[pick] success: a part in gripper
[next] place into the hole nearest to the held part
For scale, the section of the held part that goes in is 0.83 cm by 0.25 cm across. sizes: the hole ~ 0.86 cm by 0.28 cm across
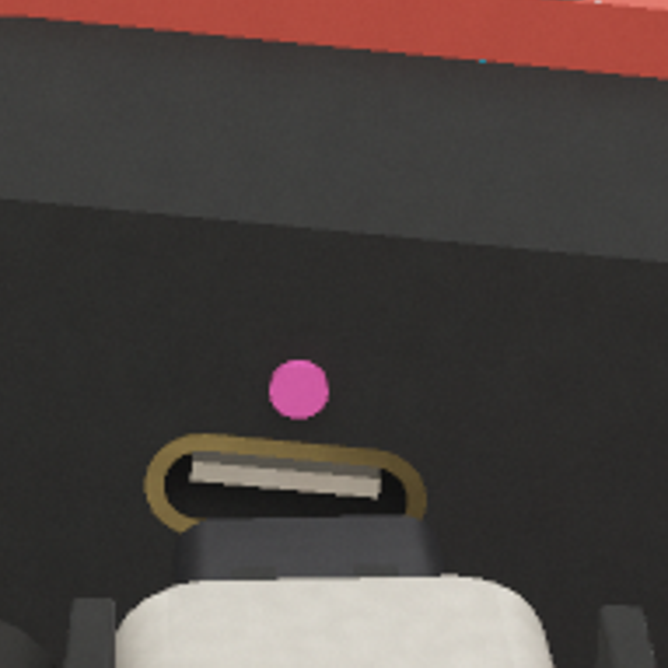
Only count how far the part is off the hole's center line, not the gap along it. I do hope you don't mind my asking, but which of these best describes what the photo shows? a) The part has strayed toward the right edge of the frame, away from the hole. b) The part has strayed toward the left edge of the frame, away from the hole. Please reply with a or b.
a

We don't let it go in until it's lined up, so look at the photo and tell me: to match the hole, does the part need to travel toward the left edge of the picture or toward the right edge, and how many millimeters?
Toward the left edge, 0.6 mm

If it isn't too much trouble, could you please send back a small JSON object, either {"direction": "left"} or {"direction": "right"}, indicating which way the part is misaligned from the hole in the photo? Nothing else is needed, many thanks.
{"direction": "right"}

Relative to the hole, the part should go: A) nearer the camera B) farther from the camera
B

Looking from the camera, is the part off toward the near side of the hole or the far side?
Near side

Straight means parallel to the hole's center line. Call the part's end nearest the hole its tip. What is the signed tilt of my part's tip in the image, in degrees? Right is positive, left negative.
-3°

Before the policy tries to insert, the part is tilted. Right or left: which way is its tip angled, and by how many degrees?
Left, 3 degrees

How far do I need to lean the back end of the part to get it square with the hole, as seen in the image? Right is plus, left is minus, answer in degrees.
-3°

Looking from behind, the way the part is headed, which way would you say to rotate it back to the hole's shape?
Clockwise.

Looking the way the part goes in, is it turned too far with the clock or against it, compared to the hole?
Against it
